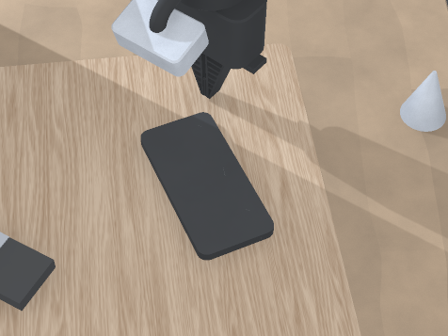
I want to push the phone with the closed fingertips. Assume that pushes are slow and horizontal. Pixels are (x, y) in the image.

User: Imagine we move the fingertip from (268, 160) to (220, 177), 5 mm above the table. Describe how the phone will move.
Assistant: It slides along with almost no turn.
